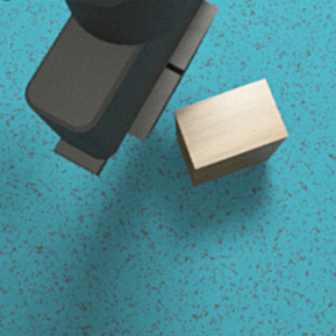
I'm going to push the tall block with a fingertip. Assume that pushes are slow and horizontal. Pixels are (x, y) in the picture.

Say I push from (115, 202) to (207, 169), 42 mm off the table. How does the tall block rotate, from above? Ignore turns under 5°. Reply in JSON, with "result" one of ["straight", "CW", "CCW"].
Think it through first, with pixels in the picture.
In the picture, it goes mostly right.
The center of mass is at (226, 137).
The push's line passes below the center of mass.
Pushing right, below the center of mass, turns it counterclockwise.
Answer: {"result": "CCW"}
